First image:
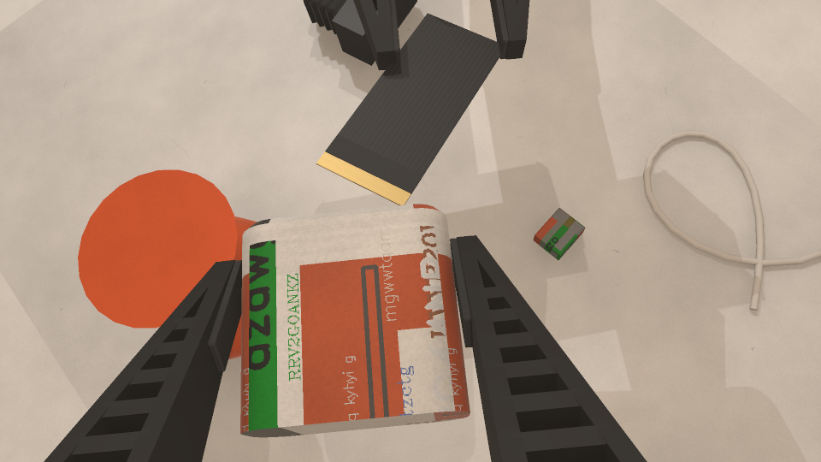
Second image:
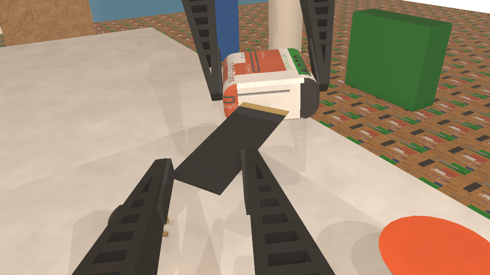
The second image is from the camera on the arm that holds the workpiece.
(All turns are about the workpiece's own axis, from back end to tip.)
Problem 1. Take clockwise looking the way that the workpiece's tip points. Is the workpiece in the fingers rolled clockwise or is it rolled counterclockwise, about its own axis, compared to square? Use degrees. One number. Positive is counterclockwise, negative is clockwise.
2
